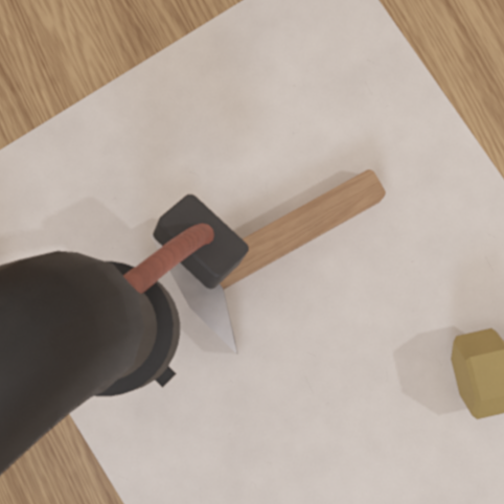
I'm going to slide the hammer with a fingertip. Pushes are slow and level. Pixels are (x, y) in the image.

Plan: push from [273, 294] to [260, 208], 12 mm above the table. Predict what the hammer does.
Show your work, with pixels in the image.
In the image, it goes mostly up.
The center of mass is at [204, 274].
The push's line passes right of the center of mass.
Pushing up, right of the center of mass, turns it counterclockwise.
Answer: It slides, and turns counterclockwise by about 35° (seen from above).
